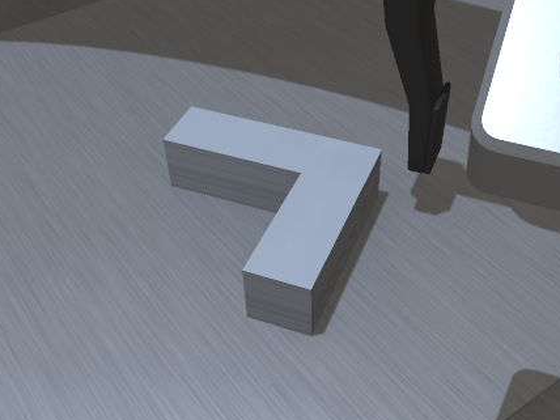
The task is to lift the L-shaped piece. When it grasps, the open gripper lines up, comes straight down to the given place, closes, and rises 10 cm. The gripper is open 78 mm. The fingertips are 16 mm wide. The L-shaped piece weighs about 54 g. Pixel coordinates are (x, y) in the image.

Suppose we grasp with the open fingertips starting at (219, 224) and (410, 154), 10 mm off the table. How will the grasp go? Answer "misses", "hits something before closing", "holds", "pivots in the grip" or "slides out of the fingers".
holds
